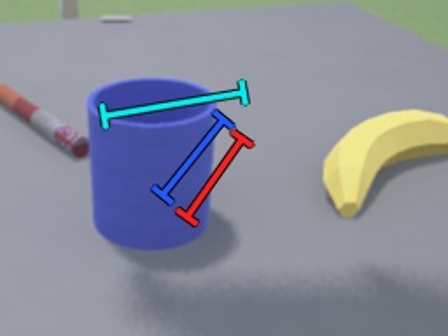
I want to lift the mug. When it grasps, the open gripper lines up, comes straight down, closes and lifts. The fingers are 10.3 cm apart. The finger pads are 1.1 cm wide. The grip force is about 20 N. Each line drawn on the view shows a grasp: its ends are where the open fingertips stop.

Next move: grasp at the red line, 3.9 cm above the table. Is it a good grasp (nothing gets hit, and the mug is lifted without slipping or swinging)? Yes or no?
No
